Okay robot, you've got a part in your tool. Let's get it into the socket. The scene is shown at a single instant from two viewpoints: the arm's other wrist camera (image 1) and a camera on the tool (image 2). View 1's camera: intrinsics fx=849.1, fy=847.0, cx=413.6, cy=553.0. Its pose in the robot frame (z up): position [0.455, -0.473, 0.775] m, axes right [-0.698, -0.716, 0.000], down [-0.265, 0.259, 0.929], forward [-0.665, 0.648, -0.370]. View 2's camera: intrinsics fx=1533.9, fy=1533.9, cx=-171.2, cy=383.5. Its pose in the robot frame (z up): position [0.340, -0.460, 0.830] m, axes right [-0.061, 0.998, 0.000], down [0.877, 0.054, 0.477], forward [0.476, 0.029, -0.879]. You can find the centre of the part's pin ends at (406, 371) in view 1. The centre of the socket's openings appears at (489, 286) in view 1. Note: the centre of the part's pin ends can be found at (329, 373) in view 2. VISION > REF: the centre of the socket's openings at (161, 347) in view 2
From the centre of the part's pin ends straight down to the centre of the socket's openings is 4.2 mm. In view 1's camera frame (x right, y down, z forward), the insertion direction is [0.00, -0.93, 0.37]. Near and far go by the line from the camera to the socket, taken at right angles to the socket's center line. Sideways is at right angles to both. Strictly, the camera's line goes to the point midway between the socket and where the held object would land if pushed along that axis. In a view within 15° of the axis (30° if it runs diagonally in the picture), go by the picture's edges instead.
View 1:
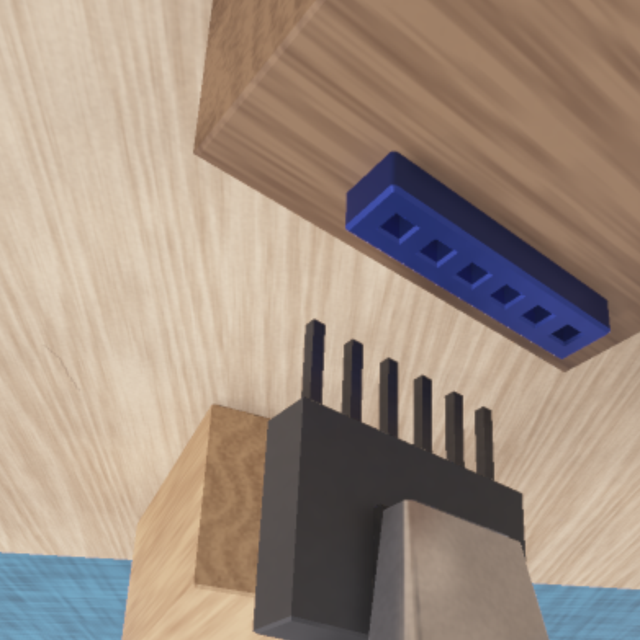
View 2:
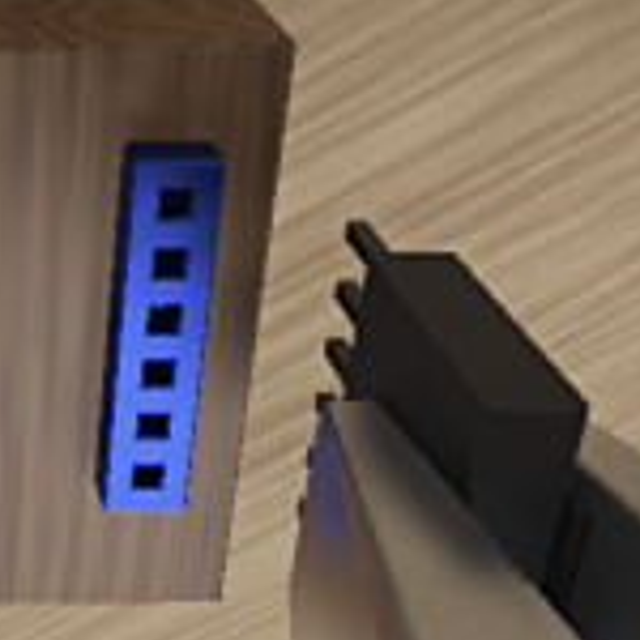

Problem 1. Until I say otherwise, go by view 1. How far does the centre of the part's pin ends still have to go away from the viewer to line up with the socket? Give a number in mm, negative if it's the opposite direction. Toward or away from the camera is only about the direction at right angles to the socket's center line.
-9
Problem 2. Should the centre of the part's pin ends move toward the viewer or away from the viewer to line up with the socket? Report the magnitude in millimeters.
9 mm toward
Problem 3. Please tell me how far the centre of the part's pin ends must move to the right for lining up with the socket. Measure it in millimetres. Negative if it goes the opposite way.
+9
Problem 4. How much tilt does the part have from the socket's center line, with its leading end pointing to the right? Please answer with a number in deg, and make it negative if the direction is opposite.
0
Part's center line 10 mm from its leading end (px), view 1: (405, 448)
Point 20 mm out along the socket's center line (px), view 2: (214, 474)
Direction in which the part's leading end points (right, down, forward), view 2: [0.00, -0.48, 0.88]
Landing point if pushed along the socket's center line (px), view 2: (315, 350)
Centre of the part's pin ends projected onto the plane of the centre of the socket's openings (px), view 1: (406, 340)
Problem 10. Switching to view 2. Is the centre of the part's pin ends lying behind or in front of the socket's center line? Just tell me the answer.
Behind
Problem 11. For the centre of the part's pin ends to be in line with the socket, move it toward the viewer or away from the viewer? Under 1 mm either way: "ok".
Toward
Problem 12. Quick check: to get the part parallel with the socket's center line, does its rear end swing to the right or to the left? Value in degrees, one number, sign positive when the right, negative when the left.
0
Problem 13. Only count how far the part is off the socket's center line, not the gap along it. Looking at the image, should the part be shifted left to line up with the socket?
Yes
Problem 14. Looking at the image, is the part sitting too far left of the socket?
No
